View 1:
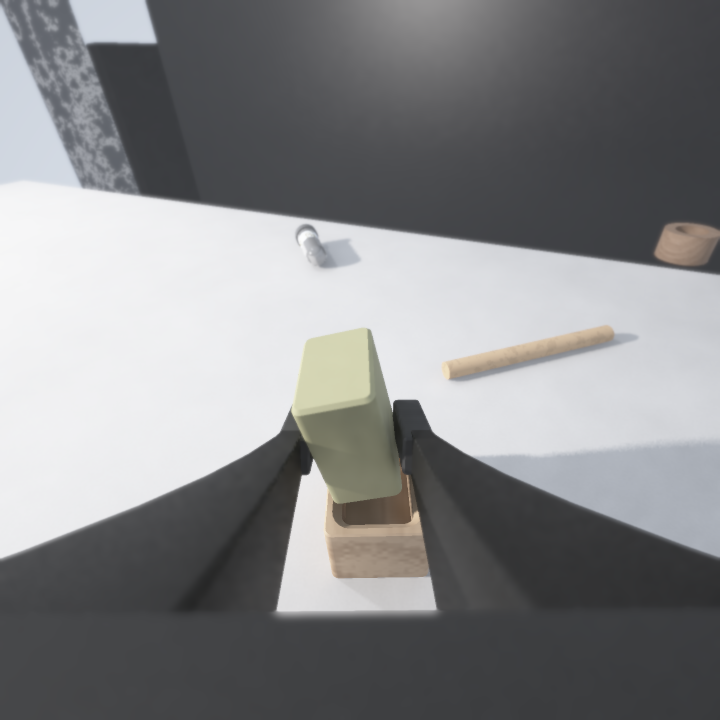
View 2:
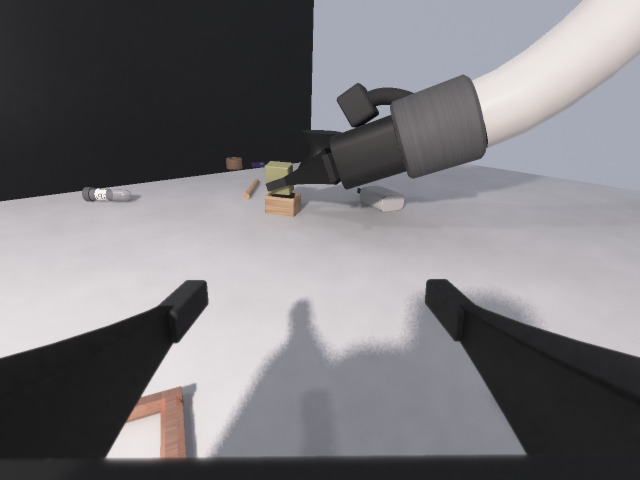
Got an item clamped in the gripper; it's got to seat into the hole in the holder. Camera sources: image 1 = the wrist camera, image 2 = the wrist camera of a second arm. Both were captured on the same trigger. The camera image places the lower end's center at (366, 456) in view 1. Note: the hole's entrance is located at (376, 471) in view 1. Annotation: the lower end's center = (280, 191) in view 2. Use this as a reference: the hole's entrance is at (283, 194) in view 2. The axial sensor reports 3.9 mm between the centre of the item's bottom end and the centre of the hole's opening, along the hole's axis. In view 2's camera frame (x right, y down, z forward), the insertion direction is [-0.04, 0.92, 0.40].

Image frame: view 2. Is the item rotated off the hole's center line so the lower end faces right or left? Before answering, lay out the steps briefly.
Lower end at (280, 191)
20 mm back along its center line: (279, 173)
If it were straight, that would be at (280, 172)
The difference has a component of 1.2 px left
At about 0.99 px/mm, that's 1.2 / 0.99 = 1.2 mm
Its top leans asin(1.2 / 20) = 3° that way, so its lower end points right
So: right
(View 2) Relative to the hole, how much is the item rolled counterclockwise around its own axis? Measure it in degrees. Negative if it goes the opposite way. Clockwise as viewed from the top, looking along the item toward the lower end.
+1
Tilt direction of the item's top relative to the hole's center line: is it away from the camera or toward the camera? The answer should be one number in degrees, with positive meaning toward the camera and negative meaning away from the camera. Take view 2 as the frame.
+10
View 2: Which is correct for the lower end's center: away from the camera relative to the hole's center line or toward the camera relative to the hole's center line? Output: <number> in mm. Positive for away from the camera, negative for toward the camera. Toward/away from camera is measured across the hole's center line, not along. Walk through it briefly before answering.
View 2: lower end at (280, 191), hole at (283, 194)
View 1: lower end at (366, 456), hole at (376, 471)
Let g be the gap along the axis, d the offset away from view 2's camera, and s the offset to the right in view 2
s ≈ -2.3 mm
In view 2 it looks 3.4 mm out along the axis: 0.96 g + 0.27 d = 3.4
In view 1 it looks -2.2 mm across the axis (right is positive): 0.93 d + 0.37 s = -2.2
Solving: g = 3.9 mm, d = -1.5 mm
So: -1.5
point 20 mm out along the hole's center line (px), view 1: (373, 413)
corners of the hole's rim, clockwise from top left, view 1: (345, 433), (405, 432), (414, 518), (340, 520)
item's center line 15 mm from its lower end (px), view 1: (351, 413)
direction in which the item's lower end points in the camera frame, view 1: [0.23, 0.79, 0.57]
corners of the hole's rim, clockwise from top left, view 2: (268, 195), (275, 191), (297, 194), (291, 198)
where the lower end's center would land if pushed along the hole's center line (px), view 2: (280, 195)
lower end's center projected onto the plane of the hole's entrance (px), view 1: (367, 466)
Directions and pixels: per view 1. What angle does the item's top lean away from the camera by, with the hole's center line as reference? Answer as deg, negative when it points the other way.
0
